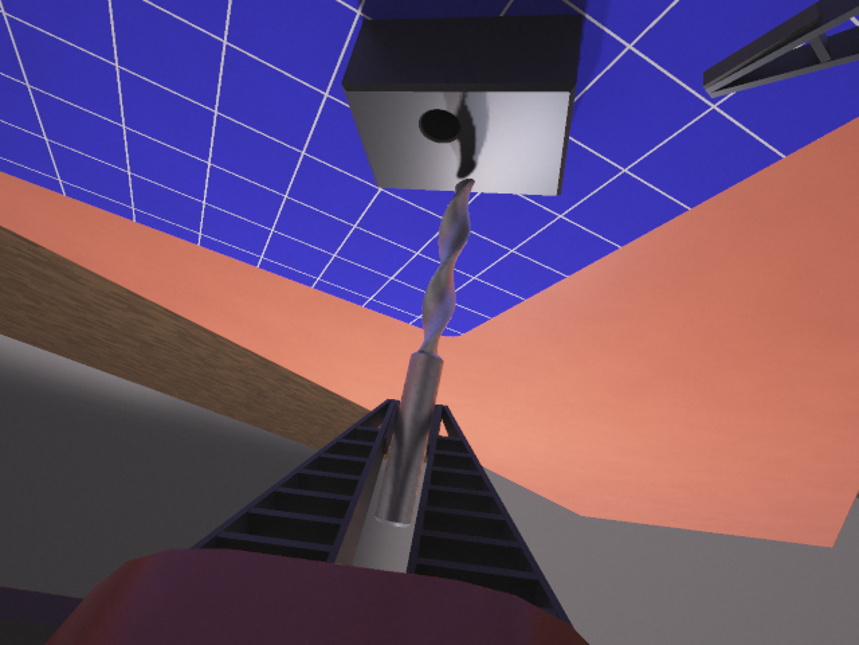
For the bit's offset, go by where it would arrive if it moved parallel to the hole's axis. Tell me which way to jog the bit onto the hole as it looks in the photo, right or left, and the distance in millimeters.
Left, 12.1 millimeters
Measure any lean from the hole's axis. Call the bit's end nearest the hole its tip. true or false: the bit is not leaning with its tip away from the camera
true
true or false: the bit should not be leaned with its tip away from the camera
false
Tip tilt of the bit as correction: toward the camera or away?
As correction, the tip should be tilted 8° away from the camera.
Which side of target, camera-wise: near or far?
Far.
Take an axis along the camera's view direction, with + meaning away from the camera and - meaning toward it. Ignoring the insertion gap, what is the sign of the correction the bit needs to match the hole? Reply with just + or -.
-
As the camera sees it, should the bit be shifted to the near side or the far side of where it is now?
the near side
